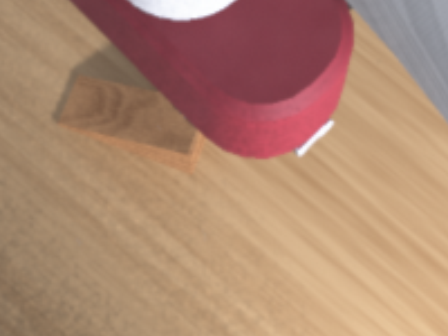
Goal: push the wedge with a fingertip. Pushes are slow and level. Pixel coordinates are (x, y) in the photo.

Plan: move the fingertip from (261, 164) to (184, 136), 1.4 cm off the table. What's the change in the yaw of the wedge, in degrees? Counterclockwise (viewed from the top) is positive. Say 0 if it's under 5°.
0

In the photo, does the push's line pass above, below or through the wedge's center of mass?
Through it

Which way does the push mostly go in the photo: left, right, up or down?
left
